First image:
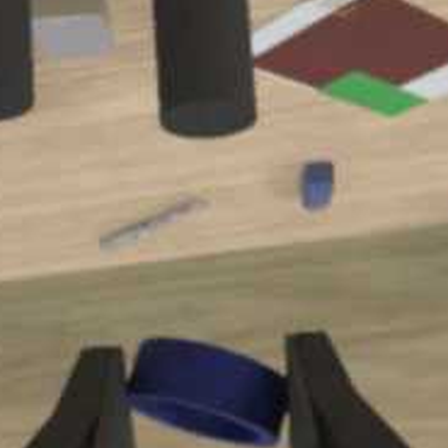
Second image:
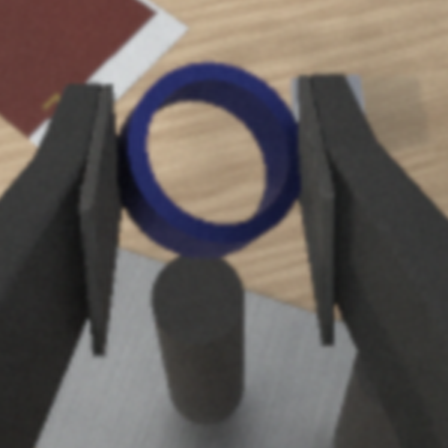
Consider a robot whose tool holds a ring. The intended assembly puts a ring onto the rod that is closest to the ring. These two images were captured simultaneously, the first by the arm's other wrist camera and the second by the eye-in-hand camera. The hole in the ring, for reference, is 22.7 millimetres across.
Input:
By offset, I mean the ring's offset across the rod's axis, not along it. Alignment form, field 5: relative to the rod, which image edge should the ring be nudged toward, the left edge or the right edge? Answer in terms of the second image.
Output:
Left edge
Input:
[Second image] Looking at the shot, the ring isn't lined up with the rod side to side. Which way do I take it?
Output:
Left
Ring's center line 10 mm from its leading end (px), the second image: [218, 149]
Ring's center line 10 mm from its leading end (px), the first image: [200, 420]
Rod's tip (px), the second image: [197, 296]
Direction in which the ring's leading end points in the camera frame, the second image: [-0.35, 0.45, 0.82]
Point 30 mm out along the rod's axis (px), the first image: [219, 281]
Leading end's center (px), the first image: [216, 367]
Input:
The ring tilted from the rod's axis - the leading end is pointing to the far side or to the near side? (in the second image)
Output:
Far side
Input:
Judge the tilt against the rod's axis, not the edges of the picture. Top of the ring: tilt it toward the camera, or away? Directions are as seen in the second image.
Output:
Away
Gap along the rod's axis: 45 mm
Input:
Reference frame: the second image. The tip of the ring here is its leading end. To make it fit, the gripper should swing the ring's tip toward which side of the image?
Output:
Right
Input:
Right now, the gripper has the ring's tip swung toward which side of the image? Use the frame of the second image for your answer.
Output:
Left
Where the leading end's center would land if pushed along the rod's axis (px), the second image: [206, 269]
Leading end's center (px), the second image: [198, 169]
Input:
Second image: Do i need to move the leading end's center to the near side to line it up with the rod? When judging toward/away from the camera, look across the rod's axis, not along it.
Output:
Yes
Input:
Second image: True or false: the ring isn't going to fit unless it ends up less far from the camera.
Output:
True
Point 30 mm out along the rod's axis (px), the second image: [191, 235]
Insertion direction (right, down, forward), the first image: [-0.07, -0.98, 0.16]
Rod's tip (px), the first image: [208, 120]
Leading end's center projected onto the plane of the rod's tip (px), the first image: [200, 132]
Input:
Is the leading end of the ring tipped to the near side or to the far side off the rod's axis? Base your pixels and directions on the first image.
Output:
Far side
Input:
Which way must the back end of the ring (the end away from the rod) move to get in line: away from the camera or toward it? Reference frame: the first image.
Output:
Away from the camera
